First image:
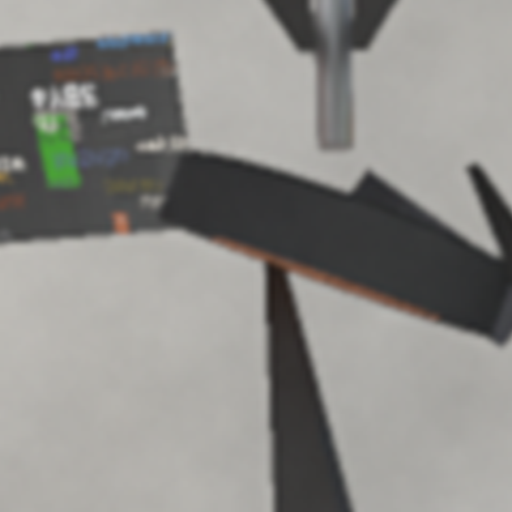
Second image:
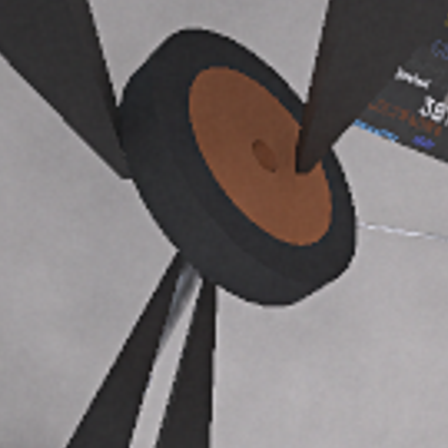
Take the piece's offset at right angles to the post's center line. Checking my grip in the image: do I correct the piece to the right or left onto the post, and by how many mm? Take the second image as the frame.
Right, 1.2 mm
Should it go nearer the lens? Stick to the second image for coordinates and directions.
No
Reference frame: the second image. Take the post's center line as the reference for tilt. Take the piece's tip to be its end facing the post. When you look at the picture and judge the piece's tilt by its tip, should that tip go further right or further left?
The tip should go further right.
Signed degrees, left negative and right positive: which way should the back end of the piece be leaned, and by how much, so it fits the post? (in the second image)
-20°
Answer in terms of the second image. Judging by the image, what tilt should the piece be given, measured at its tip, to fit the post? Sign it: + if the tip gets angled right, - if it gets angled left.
20°
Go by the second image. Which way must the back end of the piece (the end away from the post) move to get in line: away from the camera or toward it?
Toward it
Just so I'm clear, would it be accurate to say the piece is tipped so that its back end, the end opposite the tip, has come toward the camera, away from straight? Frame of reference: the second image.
No
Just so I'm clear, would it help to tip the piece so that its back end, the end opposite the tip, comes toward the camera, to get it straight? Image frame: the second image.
Yes
